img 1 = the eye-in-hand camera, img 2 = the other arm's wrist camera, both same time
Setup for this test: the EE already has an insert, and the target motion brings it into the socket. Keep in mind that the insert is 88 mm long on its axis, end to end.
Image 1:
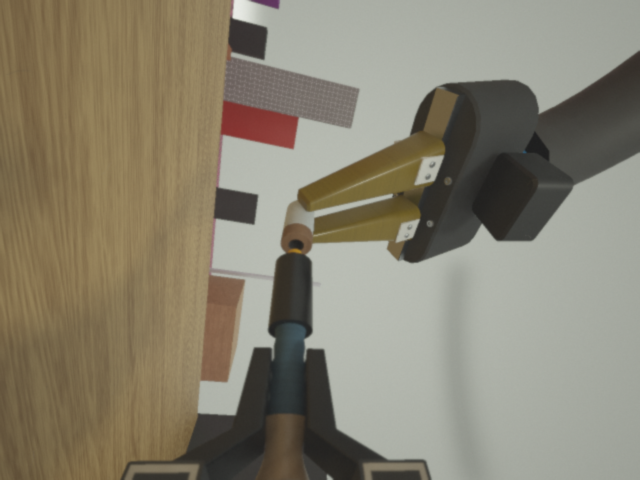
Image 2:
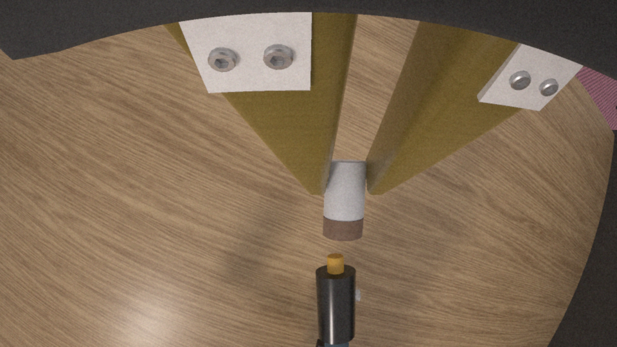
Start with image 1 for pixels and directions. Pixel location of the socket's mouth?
(296, 245)

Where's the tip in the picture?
(294, 253)

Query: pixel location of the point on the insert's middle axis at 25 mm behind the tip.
(292, 295)

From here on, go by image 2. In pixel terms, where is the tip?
(335, 255)

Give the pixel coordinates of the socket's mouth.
(342, 235)

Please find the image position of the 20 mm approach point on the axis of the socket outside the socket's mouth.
(339, 276)

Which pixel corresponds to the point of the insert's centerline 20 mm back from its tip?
(336, 295)

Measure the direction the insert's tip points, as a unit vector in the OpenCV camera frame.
[-0.05, -1.00, -0.05]

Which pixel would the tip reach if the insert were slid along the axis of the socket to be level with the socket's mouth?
(336, 235)

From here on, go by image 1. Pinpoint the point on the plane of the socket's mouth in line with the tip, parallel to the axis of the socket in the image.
(296, 241)

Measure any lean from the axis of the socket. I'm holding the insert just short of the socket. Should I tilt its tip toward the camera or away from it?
Away from the camera.

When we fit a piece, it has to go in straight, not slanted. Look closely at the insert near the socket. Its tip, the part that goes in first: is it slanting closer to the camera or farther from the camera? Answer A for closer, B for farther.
A

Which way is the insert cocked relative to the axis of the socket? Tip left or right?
Left

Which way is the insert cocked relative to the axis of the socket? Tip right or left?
Left

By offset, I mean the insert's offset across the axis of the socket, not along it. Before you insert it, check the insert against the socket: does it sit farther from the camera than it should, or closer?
Closer

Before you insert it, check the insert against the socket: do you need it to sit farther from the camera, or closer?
Farther
